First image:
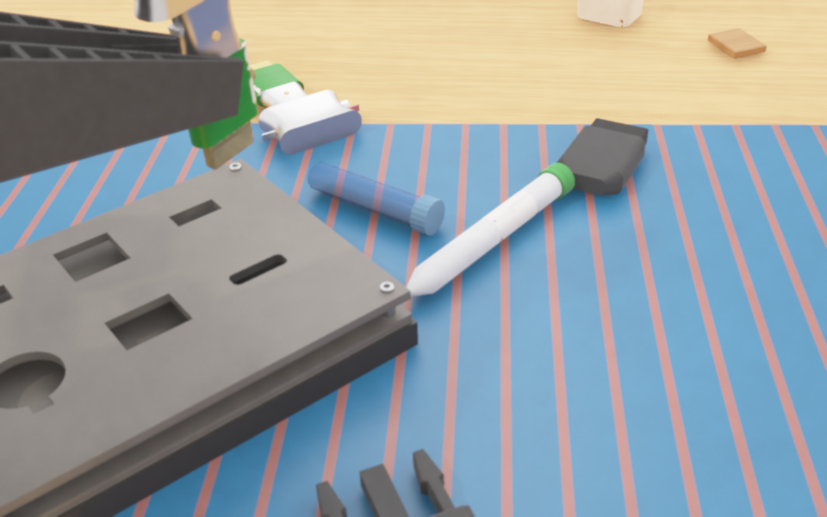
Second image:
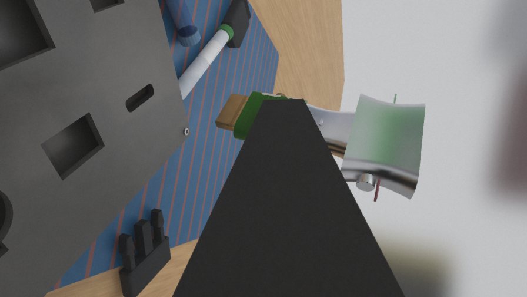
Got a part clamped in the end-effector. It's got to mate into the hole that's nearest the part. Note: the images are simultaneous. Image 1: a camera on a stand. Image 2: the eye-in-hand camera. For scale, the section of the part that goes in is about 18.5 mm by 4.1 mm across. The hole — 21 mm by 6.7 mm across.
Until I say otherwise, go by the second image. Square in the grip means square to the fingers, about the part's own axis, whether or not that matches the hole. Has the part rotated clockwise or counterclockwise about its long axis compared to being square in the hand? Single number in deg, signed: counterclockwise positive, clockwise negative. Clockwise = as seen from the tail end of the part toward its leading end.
16.3
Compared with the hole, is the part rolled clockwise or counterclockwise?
Counterclockwise
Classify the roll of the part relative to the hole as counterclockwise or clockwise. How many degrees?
Counterclockwise, 16.4°
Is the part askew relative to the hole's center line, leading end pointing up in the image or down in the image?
Up
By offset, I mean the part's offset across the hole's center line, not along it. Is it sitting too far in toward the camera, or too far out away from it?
Too far in toward the camera
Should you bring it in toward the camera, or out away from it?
Out away from it
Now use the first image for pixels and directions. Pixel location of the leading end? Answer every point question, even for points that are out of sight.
[230, 154]
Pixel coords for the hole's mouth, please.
[258, 269]
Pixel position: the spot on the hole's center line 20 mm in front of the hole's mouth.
[250, 221]
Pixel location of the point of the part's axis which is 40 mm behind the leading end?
[207, 37]
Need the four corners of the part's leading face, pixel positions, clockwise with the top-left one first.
[206, 166], [245, 138], [254, 142], [215, 170]
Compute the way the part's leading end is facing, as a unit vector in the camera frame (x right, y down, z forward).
[0.04, 0.75, 0.66]
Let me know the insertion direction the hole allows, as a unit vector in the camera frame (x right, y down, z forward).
[0.04, 0.79, 0.61]
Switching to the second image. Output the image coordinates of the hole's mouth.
[140, 97]
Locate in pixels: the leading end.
[224, 109]
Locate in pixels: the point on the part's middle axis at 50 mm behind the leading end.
[338, 132]
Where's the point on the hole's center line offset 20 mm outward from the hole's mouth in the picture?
[175, 101]
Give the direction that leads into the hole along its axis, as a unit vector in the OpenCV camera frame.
[-0.95, -0.14, 0.29]
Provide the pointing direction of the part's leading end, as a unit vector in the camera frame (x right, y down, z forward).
[-0.93, -0.21, 0.30]
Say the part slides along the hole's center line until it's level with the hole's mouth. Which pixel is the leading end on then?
[137, 99]
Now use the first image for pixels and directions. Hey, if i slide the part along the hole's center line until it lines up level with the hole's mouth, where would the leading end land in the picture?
[251, 272]
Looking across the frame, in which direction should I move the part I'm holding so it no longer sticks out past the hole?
To the right.
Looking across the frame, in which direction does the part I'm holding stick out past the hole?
To the left.
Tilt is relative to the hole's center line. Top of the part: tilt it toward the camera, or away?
Away
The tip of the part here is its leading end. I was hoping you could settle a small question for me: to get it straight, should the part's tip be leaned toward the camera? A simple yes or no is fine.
Yes
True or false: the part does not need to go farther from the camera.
False
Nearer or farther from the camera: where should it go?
farther
